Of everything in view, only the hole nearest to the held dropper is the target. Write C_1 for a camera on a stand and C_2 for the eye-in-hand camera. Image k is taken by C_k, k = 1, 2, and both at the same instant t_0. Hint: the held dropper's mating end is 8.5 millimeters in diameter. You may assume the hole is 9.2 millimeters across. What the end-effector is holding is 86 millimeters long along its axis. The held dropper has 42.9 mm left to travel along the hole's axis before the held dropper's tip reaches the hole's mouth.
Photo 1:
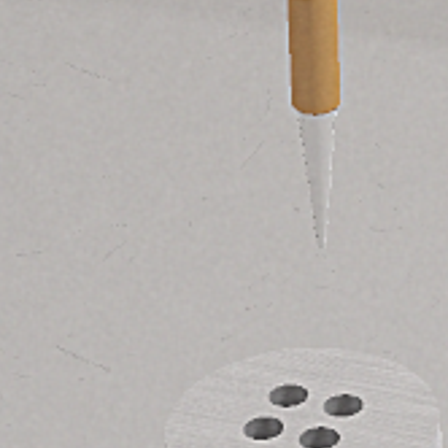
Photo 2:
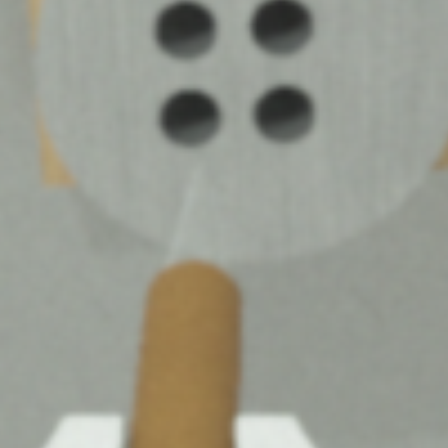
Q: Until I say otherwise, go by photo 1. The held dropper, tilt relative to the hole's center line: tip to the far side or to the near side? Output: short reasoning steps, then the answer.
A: Tip at [321, 246]
50 mm back along its center line: [313, 41]
If it were straight, that would be at [308, 45]
The difference has a component of 3.7 px to the far side
At about 2.12 px/mm, that's 3.7 / 2.12 = 1.7 mm
Its tail end leans asin(1.7 / 50) = 2° that way, so its tip points to the near side
=> near side
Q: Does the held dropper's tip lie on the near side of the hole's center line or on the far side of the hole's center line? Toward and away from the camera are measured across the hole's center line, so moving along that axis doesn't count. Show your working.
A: Photo 1: tip at [321, 246], hole at [343, 405]
Photo 2: tip at [203, 168], hole at [185, 30]
Let g be the gap along the axis, d the offset away from photo 1's camera, and s the offset to the right in photo 1
s ≈ -2.6 mm
In photo 1 it looks 35.1 mm out along the axis: 0.83 g + 0.56 d = 35.1
In photo 2 it looks 2.1 mm across the axis (right is positive): -0.89 d - 0.46 s = 2.1
Solving: g = 43.0 mm, d = -1.0 mm
=> near side
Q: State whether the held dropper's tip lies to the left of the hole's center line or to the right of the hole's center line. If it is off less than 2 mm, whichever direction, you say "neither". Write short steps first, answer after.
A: Tip at [321, 246], hole at [343, 405]
Gap along the axis ≈ 42.9 mm
Pushed straight in, it lands at [332, 409]
Its miss has a component of 11.5 px left
Scale that way ≈ 4.43 px/mm
Offset = 11.5 / 4.43 = 2.6 mm
=> left
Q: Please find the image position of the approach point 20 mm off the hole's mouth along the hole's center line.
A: [338, 331]
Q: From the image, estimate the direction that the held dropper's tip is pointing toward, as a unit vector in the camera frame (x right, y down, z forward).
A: [-0.02, 0.91, 0.41]
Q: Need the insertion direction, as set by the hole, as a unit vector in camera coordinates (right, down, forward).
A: [0.00, 0.90, 0.44]
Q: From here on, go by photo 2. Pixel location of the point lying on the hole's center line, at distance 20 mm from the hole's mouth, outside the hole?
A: [186, 84]
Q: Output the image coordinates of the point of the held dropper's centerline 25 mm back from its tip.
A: [197, 260]
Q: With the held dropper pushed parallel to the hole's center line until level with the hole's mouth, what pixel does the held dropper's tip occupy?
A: [200, 42]
